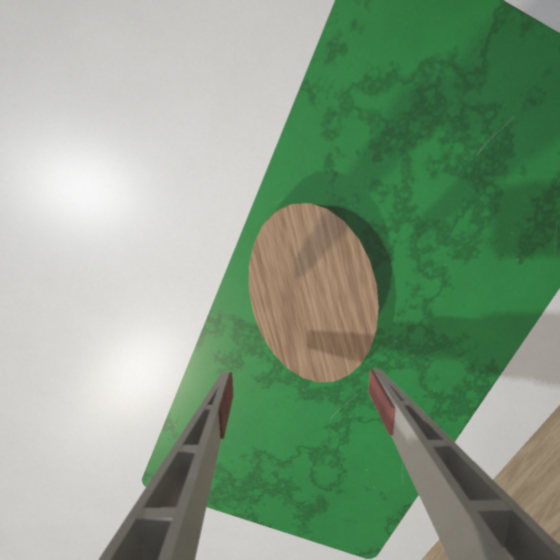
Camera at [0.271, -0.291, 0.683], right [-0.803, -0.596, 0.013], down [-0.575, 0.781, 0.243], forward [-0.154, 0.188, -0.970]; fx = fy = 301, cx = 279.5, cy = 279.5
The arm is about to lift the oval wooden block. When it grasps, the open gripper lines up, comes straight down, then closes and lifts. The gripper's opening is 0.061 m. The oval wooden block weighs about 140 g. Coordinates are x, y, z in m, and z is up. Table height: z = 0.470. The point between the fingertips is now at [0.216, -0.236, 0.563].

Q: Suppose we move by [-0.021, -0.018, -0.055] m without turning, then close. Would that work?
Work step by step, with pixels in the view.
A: Open fingertips: [289, 330] and [386, 328]
Their height above the table: 0.038 m
Way in: clear.
Between the pads: nothing. They close 0.006 m short of it.
Answer: No.

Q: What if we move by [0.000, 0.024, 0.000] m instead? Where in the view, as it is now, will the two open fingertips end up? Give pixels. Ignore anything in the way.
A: [204, 420] and [335, 417]

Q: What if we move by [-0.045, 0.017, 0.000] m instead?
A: [291, 457] and [417, 455]

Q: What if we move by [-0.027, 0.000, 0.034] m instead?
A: [282, 479] and [455, 476]

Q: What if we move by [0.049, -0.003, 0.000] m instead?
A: [140, 317] and [285, 314]

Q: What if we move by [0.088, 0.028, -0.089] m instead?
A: [125, 274] and [211, 273]

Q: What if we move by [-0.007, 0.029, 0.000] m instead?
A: [211, 435] and [341, 433]

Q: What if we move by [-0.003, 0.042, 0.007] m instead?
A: [184, 463] and [318, 460]

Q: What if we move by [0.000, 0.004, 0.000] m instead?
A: [228, 390] and [363, 387]
